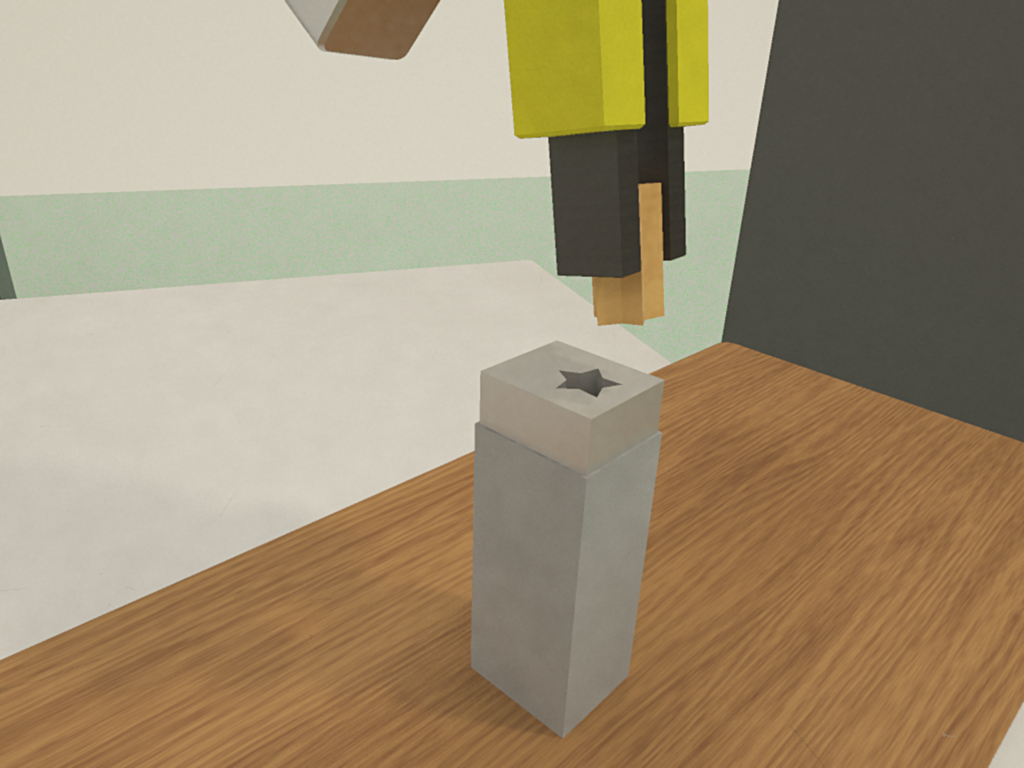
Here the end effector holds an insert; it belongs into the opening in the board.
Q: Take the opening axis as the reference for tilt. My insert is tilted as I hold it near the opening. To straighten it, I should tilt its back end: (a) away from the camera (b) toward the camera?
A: b
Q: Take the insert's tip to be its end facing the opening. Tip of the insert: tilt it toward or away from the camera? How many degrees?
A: Away, 8°
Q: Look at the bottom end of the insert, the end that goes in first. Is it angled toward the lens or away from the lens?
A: toward
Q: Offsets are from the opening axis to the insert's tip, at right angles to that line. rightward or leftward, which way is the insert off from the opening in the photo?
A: rightward
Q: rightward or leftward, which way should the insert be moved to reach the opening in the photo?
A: leftward
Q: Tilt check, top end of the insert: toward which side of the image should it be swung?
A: Right
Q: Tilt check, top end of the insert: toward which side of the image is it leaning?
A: Left
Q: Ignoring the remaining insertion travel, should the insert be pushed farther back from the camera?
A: Yes.
